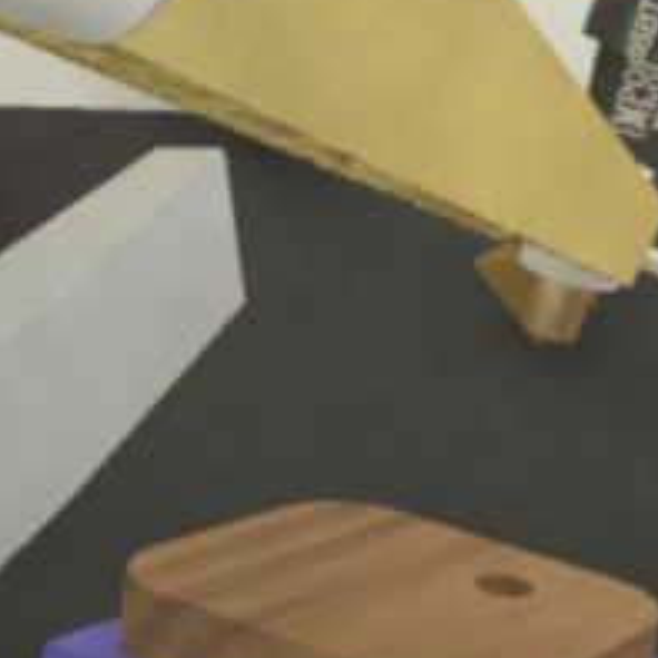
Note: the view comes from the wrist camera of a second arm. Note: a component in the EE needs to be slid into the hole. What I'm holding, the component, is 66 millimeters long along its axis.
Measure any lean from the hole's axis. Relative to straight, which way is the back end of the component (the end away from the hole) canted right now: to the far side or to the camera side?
Camera side

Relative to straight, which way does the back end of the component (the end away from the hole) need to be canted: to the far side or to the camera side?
Far side

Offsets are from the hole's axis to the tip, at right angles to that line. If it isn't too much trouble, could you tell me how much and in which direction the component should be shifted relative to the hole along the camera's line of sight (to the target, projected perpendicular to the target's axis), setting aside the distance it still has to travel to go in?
2.6 mm away from the camera

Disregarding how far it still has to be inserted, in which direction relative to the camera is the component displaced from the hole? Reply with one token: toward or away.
toward

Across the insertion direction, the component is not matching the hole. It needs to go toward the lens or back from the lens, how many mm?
Back from the lens, 2.6 mm.

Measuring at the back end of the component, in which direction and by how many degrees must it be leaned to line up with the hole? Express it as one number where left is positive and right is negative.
+7°
